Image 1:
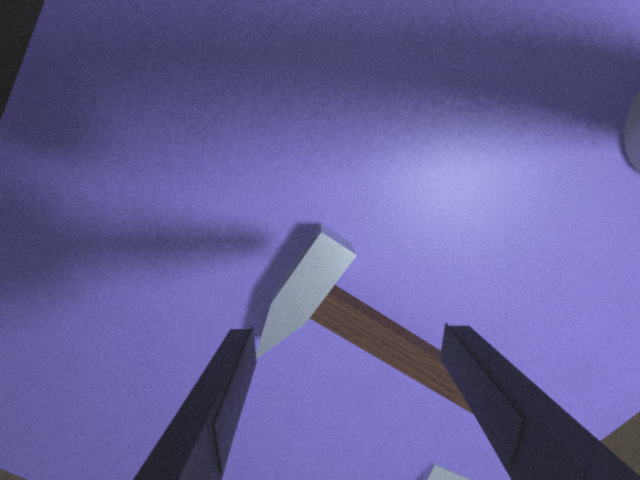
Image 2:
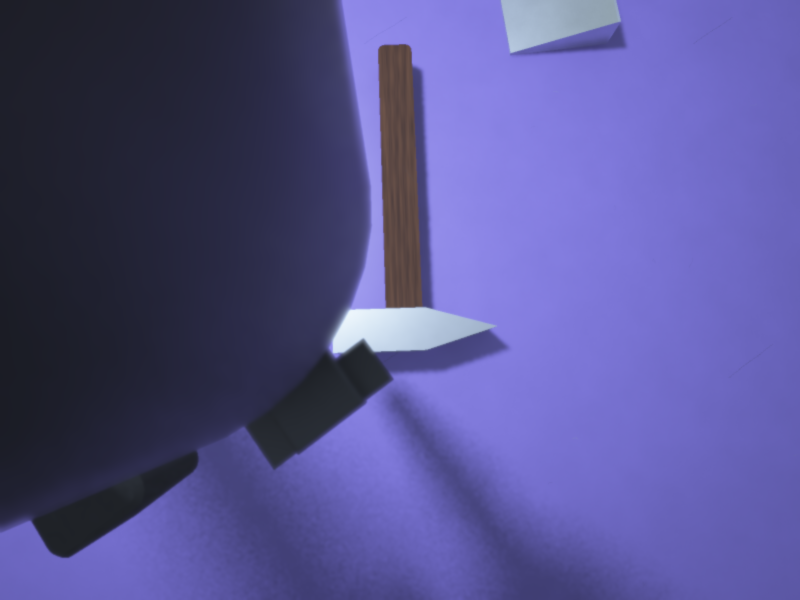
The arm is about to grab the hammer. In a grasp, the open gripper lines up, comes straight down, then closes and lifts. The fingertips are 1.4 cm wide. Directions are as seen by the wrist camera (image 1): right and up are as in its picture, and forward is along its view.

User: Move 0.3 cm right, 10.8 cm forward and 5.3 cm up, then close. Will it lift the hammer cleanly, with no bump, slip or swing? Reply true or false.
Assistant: false

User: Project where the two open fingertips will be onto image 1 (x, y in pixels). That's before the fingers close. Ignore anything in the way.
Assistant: [295, 216] and [379, 215]

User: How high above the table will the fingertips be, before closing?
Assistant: 1.0 cm

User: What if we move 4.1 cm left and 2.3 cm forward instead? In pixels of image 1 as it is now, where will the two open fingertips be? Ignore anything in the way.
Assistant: [173, 322] and [321, 320]

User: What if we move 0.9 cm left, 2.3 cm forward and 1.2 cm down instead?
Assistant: [246, 350] and [395, 348]

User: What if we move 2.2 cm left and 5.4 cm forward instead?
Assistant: [238, 304] and [354, 302]

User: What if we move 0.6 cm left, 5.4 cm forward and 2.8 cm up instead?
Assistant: [268, 253] and [384, 252]

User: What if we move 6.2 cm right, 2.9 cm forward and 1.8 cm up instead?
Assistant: [409, 279] and [549, 276]

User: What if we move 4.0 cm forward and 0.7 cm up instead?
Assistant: [275, 297] and [403, 296]

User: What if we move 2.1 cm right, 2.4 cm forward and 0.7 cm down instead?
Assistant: [317, 338] and [464, 336]

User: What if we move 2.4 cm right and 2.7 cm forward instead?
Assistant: [324, 319] and [466, 317]
